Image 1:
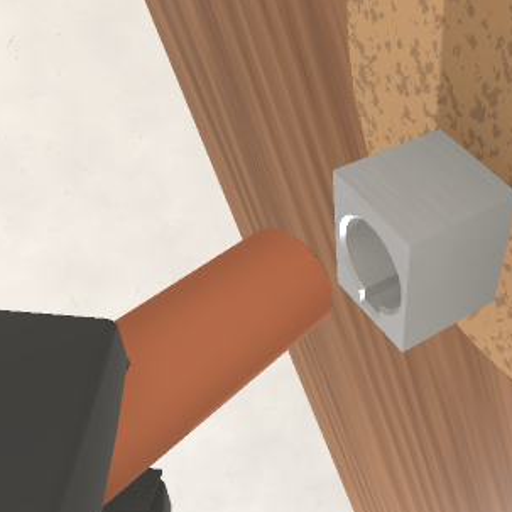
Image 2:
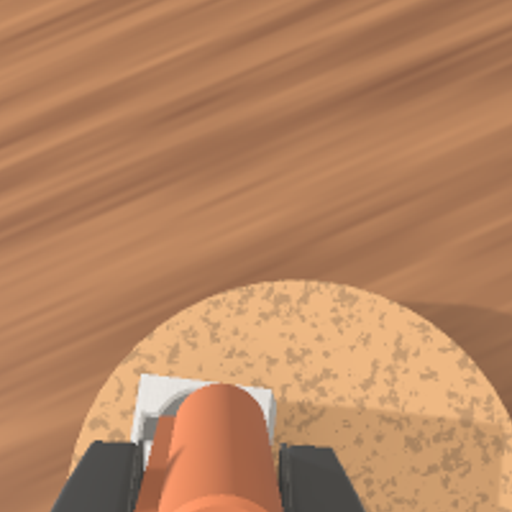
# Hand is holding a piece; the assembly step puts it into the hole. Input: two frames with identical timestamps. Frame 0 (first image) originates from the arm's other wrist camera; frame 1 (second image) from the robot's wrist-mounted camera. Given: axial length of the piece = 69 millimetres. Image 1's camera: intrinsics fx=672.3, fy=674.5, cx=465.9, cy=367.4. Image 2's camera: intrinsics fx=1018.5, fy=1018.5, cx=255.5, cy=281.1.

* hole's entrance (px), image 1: (369, 266)
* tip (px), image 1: (292, 275)
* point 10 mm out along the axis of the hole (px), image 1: (321, 289)
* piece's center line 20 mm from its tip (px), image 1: (200, 342)
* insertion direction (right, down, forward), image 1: [0.76, -0.46, 0.46]
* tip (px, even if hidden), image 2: (220, 427)
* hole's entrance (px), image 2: (198, 434)
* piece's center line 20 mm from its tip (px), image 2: (220, 456)
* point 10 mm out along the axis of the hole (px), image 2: (192, 427)
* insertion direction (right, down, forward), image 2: [0.07, 0.26, 0.96]
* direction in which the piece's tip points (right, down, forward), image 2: [-0.03, -0.10, 0.99]
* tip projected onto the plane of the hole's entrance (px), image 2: (227, 436)
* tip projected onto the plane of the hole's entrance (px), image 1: (368, 240)
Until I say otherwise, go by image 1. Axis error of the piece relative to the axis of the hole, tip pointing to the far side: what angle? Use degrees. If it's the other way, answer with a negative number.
20
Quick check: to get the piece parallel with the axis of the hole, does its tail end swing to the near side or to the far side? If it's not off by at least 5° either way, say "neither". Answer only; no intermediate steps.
far side
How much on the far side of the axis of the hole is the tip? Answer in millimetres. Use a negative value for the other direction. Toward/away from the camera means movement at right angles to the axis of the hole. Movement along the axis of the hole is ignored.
-4
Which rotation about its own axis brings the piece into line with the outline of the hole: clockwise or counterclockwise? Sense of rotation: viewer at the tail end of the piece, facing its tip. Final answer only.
clockwise
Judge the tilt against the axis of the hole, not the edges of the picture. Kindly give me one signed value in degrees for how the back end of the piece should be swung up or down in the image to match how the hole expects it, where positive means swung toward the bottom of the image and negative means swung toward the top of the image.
-10°
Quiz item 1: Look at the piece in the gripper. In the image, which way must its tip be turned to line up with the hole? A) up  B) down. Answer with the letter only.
B
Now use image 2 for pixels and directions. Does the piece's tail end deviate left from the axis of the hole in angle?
no
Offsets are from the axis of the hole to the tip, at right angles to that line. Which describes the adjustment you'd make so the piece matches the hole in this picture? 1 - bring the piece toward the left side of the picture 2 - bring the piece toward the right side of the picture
1
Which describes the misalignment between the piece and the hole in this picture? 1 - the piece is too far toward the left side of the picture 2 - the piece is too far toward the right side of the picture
2
